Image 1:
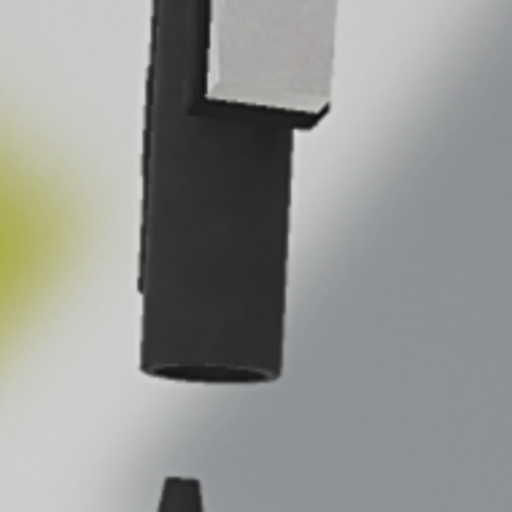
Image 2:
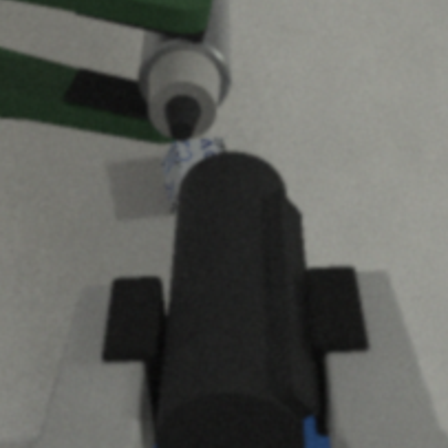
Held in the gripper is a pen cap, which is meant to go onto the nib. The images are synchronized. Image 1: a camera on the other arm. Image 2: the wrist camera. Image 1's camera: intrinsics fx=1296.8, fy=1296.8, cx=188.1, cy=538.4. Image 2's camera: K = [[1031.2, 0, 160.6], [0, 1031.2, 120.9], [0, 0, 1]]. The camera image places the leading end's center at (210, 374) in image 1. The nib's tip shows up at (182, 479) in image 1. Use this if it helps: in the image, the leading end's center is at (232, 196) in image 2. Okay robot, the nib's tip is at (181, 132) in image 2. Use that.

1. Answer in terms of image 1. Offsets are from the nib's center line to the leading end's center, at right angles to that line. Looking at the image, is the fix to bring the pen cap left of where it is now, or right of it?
The fix is to bring it left.
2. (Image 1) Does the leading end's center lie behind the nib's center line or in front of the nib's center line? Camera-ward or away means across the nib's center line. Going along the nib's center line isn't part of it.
Behind
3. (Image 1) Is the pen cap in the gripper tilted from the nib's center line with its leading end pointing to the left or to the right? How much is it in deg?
0 deg
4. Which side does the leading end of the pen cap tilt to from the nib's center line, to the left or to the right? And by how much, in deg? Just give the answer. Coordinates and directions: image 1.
0 deg
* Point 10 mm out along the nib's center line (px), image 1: (186, 394)
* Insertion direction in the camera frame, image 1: [-0.05, 1.00, -0.03]
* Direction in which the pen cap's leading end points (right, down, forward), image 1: [-0.05, 1.00, -0.01]
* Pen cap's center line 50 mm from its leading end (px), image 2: (230, 426)
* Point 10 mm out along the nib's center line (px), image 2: (179, 162)
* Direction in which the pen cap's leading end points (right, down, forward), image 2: [0.06, -0.50, 0.87]
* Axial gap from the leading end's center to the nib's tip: 14.0 mm
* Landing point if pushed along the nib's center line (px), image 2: (231, 151)
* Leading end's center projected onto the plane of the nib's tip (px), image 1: (204, 485)
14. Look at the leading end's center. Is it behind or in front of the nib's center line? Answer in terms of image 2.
Behind
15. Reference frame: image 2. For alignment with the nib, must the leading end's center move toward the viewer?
Yes
